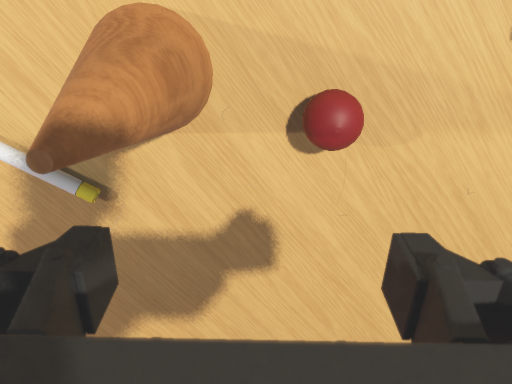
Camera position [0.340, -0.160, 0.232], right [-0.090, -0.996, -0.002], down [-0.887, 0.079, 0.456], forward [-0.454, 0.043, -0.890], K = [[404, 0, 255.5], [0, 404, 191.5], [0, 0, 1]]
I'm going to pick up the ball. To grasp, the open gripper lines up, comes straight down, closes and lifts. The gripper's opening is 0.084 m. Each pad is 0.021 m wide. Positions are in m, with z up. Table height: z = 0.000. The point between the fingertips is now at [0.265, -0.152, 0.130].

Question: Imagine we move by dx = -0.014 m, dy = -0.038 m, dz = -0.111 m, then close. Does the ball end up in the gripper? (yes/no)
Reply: no

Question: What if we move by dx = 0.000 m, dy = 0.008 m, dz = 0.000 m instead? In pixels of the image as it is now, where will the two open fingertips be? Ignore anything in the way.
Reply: [88, 257] and [359, 263]

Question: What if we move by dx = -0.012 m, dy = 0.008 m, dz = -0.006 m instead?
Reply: [106, 277] and [356, 282]
